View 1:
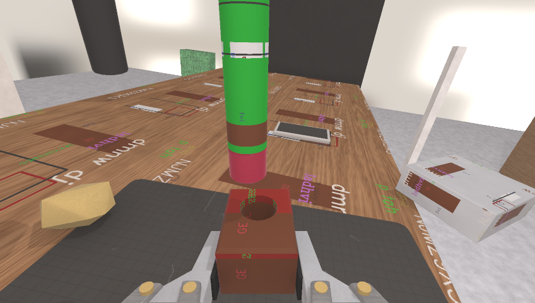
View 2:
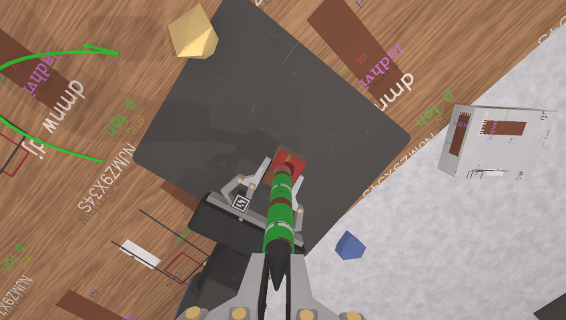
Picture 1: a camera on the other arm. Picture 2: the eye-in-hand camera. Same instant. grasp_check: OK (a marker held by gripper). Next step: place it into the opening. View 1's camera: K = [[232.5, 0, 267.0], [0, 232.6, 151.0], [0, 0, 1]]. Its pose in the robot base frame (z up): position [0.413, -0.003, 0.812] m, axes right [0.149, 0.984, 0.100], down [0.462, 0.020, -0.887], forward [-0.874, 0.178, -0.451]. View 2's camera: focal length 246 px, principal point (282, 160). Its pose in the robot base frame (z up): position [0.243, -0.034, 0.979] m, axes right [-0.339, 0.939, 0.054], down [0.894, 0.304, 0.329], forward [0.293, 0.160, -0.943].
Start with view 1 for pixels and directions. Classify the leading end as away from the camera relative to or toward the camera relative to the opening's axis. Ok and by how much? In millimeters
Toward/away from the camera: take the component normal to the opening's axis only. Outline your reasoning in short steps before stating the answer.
View 1: leading end at (248, 174), opening at (258, 207)
View 2: leading end at (282, 172), opening at (286, 169)
Let g be the gap along the axis, d the offset away from view 1's camera, and s the offset to the right in view 1
s ≈ -4.3 mm
In view 1 it looks 14.2 mm out along the axis: 0.76 g + 0.65 d + 0.02 s = 14.2
In view 2 it looks 2.7 mm out along the axis: 0.32 g - 0.89 d + 0.34 s = 2.7
Solving: g = 17.4 mm, d = 1.6 mm
So: 1.6 mm away
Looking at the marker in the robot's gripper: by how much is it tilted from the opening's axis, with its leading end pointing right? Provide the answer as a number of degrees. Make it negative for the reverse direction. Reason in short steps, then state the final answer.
Leading end at (248, 174)
50 mm back along its center line: (245, 54)
If it were straight, that would be at (242, 55)
The difference has a component of 2.5 px right
At about 2.83 px/mm, that's 2.5 / 2.83 = 0.9 mm
Its back end leans asin(0.9 / 50) = 1° that way, so its leading end points left
So: -1
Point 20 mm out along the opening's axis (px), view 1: (257, 171)
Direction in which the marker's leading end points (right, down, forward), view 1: [-0.02, 0.90, 0.44]
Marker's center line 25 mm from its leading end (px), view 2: (281, 181)
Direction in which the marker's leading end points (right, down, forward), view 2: [0.01, -0.28, 0.96]
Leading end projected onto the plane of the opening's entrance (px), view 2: (282, 166)
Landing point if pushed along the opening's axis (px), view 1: (249, 205)
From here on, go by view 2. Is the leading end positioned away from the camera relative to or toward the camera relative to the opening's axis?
Toward
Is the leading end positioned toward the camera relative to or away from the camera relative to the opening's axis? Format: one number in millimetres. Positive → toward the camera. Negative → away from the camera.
3.0
